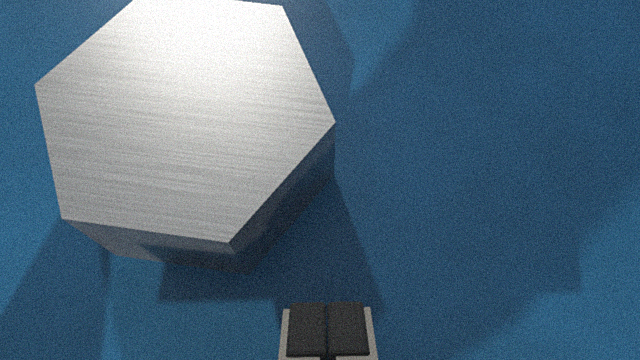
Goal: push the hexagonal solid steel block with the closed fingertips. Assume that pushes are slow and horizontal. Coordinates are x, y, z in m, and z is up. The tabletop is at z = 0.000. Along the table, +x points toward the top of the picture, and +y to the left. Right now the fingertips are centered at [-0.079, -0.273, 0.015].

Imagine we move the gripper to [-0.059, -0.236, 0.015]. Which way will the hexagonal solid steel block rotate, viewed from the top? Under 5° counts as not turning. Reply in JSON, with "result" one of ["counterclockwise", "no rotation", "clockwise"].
{"result": "clockwise"}
